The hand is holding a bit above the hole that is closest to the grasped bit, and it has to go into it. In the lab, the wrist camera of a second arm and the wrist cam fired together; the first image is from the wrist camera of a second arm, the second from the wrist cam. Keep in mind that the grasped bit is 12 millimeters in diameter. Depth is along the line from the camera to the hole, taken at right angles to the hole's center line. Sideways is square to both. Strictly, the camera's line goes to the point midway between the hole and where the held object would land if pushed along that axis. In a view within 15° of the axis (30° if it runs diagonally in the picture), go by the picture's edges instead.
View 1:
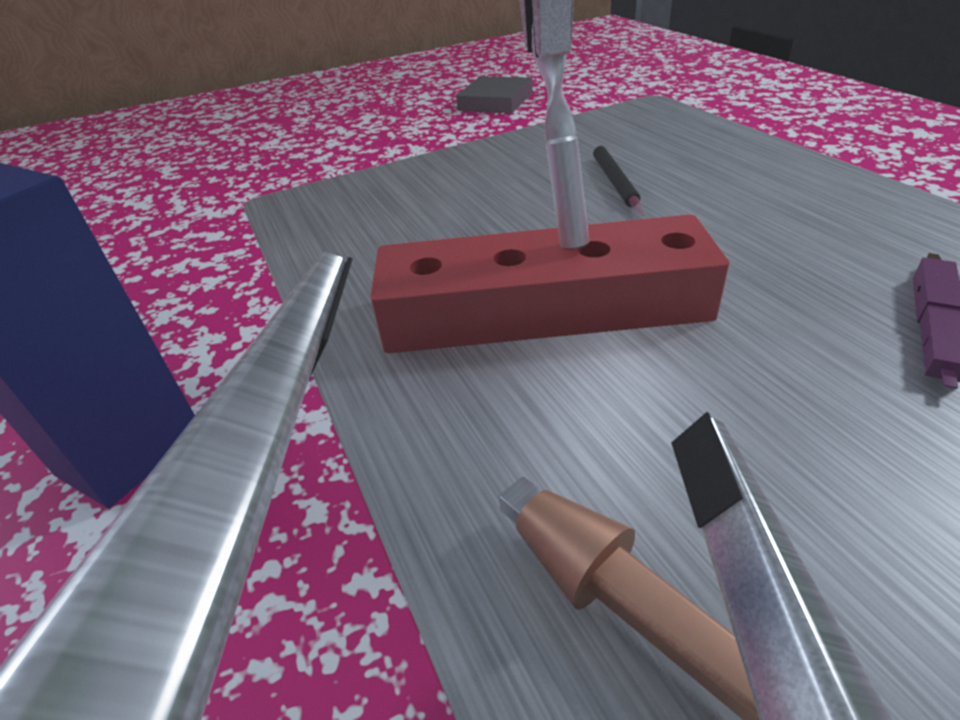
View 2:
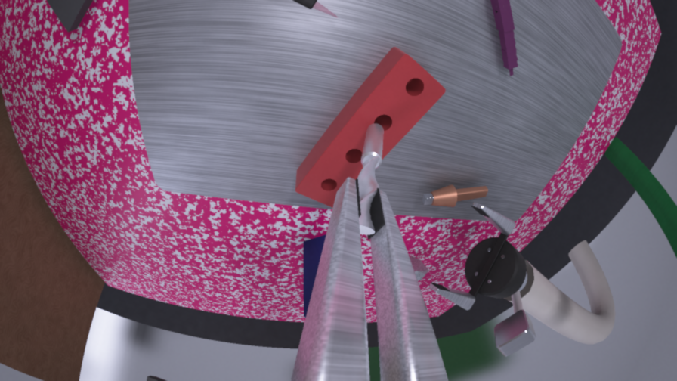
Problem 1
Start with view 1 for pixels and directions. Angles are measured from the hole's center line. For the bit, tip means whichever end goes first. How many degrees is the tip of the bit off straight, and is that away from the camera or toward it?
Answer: 13°, toward the camera
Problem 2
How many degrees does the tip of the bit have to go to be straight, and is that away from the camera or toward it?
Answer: 13°, away from the camera
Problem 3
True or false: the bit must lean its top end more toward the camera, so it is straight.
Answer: True
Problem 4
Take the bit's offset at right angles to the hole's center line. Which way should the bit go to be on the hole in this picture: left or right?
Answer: right
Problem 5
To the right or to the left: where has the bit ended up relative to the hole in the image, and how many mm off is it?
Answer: To the left, 8 mm
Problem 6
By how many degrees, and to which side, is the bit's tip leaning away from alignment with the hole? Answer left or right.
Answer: 9 degrees, right
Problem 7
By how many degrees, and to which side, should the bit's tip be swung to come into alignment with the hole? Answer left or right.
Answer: 9 degrees, left
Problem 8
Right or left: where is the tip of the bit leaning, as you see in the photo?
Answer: right
